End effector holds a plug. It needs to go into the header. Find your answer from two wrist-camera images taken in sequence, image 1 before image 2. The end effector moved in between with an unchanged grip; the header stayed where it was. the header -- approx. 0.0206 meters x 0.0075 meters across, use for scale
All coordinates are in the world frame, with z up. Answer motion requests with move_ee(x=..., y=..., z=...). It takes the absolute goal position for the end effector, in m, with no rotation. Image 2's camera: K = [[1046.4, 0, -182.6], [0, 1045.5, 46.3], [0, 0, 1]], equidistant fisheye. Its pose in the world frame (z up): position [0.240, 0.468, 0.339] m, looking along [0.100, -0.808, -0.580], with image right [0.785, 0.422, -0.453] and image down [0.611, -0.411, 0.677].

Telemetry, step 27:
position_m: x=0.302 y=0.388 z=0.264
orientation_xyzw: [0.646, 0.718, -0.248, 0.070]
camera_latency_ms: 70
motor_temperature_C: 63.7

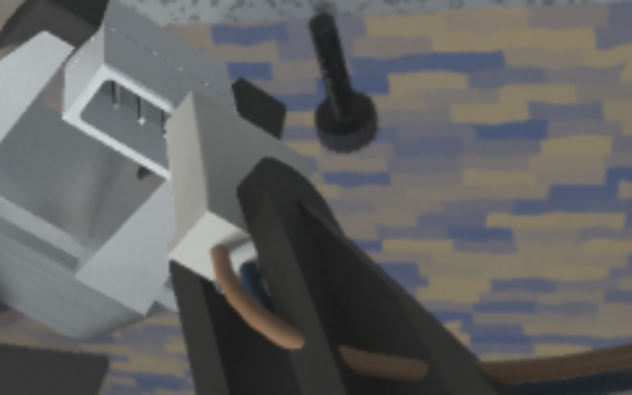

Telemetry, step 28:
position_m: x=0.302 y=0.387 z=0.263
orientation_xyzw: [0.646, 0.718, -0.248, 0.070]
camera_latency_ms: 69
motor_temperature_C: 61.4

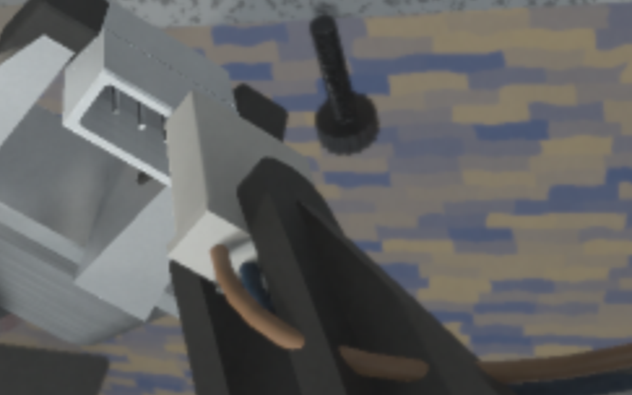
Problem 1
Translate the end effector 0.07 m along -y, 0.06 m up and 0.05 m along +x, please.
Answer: move_ee(x=0.352, y=0.317, z=0.323)
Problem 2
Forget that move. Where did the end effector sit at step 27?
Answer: x=0.302 y=0.388 z=0.264
